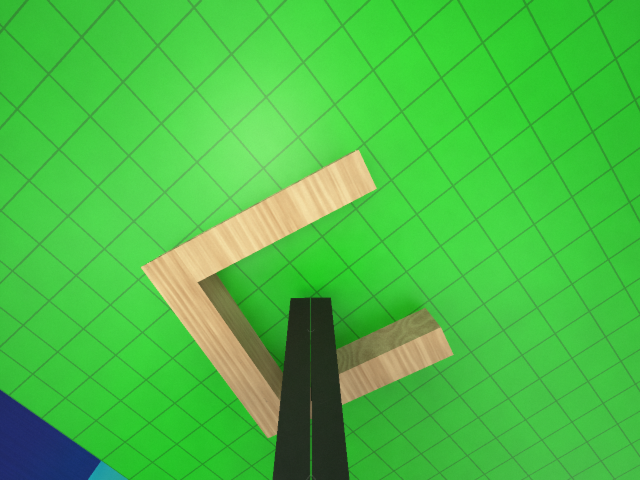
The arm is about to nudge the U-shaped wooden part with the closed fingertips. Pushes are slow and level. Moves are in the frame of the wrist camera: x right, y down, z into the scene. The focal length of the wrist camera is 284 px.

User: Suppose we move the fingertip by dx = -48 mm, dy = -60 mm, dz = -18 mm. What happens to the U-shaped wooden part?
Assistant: It slides, and turns counterclockwise by about 10° (seen from above).

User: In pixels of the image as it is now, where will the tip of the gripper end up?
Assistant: [180, 157]
